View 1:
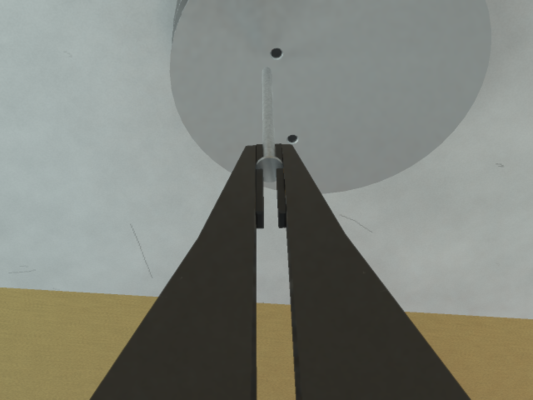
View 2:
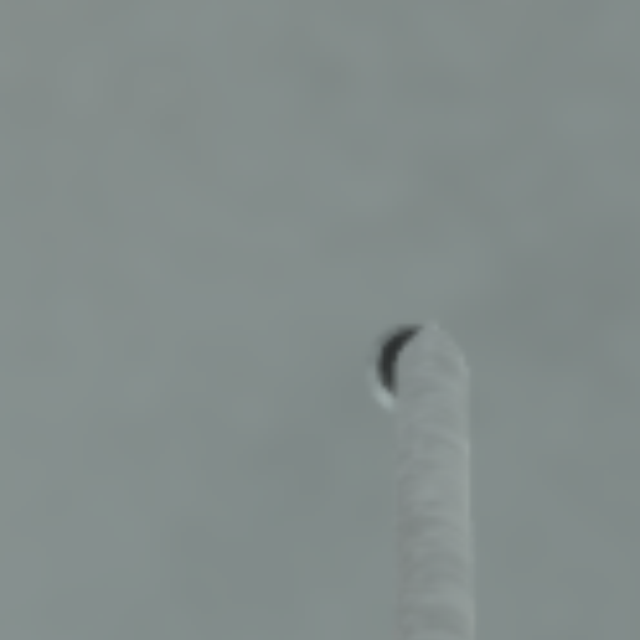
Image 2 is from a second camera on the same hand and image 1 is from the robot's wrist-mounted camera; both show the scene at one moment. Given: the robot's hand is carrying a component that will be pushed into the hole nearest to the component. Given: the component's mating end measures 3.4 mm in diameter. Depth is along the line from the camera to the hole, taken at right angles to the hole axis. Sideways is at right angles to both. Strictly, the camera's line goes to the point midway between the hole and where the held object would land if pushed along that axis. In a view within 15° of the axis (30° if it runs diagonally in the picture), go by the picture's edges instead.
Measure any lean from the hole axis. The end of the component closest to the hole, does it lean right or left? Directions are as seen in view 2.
It leans left.
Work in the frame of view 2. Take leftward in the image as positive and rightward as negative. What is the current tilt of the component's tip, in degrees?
11°
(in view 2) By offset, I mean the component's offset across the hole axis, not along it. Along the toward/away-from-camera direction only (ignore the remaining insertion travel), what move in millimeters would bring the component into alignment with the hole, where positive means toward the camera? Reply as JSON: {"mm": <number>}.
{"mm": -4.4}
